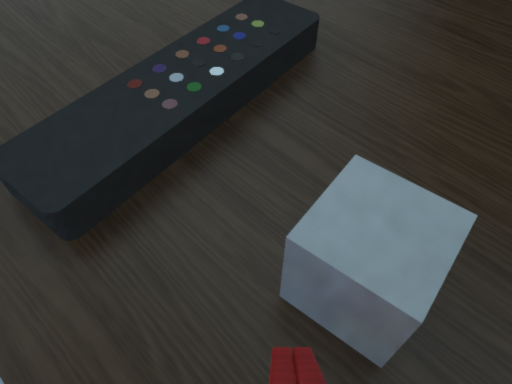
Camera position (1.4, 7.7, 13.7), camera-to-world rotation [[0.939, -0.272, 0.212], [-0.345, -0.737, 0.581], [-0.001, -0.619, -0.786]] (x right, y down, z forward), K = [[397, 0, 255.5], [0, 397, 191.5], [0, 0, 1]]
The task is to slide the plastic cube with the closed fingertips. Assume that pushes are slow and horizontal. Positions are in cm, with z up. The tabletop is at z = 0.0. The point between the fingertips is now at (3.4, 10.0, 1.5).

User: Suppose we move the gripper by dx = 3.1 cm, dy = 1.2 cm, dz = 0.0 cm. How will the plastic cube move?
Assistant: It slides, and turns counterclockwise by about 15° (seen from above).

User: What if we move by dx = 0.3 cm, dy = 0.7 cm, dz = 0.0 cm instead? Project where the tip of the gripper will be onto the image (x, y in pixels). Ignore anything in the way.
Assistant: (292, 348)

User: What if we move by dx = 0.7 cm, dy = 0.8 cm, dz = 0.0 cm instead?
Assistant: (301, 338)

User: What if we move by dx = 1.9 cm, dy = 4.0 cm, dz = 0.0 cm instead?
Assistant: (297, 242)

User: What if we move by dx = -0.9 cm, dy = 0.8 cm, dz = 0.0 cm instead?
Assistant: (251, 357)
